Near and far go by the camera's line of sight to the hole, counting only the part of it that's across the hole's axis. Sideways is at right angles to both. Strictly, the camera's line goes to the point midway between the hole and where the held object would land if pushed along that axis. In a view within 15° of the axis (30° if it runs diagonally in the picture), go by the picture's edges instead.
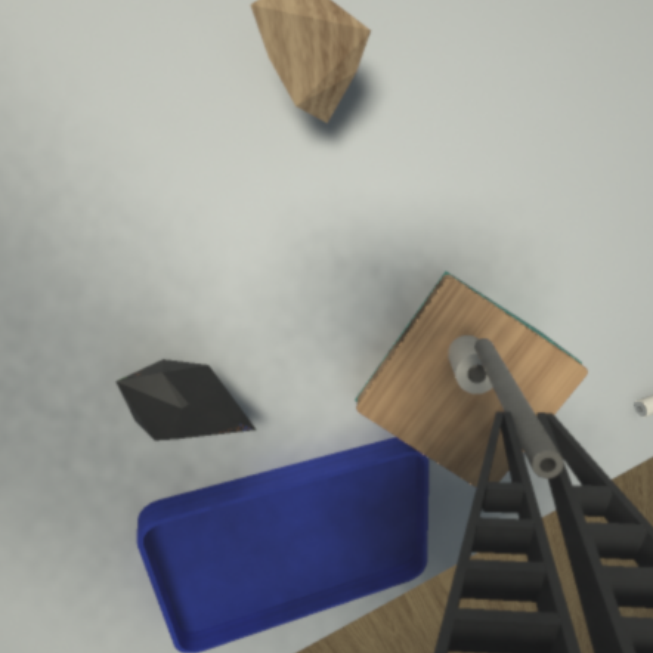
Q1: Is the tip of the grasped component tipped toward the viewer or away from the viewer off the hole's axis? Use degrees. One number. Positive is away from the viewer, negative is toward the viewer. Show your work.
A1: Tip at [483, 346]
50 mm back along its center line: [515, 404]
If it were straight, that would be at [516, 397]
The difference has a component of 6.0 px away from the viewer
At about 3.64 px/mm, that's 6.0 / 3.64 = 1.6 mm
Its back end leans asin(1.6 / 50) = 2° that way, so its tip points toward the viewer
Final answer: -2
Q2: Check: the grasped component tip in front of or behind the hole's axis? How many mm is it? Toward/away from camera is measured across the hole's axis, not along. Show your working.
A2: Tip at [483, 346], hole at [477, 373]
Gap along the axis ≈ 10.0 mm
Pushed straight in, it lands at [479, 339]
Its miss has a component of 29.4 px toward the viewer
Scale that way ≈ 2.59 px/mm
Offset = 29.4 / 2.59 = 11.4 mm
Final answer: in front, 11.4 mm
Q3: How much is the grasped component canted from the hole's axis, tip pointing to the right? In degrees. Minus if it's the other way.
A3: 1
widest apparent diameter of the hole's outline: 20 px
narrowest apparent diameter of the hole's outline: 19 px
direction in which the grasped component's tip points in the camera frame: [0.07, -0.27, 0.96]
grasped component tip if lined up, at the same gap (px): [481, 382]
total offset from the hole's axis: 13.2 mm
